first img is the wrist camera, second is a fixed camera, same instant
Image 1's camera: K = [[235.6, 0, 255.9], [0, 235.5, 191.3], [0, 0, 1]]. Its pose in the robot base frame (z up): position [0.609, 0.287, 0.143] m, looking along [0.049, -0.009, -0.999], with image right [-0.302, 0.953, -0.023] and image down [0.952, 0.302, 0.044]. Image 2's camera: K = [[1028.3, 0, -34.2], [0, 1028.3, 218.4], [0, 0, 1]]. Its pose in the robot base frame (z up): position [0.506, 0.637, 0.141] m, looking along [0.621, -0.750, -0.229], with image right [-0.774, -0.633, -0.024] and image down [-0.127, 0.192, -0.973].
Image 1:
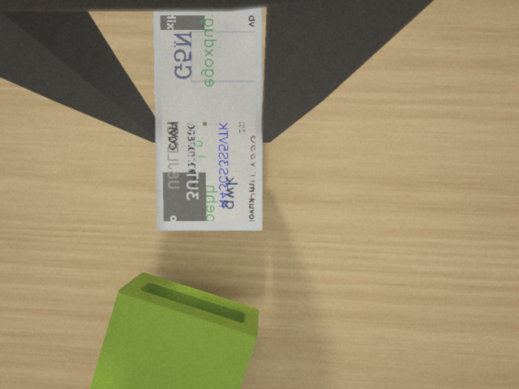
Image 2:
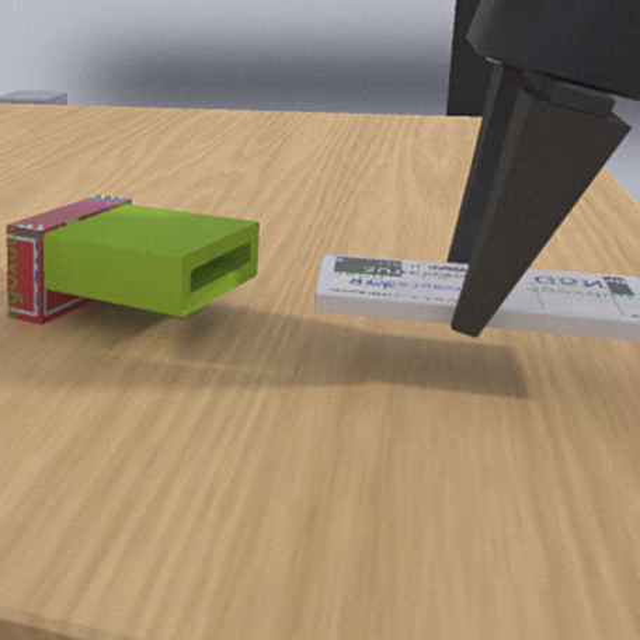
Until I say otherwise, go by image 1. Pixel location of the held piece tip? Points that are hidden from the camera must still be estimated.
(210, 229)

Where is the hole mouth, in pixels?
(194, 301)

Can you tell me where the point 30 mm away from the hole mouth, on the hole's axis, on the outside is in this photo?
(211, 245)

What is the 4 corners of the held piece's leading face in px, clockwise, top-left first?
(157, 231), (162, 228), (260, 228), (261, 231)

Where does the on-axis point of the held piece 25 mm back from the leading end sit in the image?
(210, 179)

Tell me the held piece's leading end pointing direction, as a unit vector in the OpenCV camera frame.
[0.00, 1.00, 0.04]

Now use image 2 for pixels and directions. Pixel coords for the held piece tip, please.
(318, 280)

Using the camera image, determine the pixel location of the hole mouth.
(222, 266)

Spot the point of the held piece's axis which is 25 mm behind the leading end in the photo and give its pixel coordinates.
(390, 286)

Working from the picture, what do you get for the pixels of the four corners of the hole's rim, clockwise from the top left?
(190, 271), (251, 241), (250, 263), (190, 294)

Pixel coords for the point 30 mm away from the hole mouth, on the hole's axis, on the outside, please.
(296, 279)

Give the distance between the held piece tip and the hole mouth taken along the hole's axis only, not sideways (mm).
37

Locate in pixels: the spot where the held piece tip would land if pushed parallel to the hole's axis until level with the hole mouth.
(225, 265)

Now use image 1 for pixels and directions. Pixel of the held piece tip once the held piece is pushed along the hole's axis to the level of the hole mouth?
(189, 299)

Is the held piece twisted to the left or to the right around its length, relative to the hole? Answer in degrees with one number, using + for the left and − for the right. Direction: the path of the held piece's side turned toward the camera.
-1

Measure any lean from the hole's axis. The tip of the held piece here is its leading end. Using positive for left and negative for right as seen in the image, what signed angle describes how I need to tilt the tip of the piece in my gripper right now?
17°

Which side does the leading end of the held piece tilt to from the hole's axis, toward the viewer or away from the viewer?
toward

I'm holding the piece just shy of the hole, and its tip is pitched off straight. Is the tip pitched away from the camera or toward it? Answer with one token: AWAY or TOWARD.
TOWARD
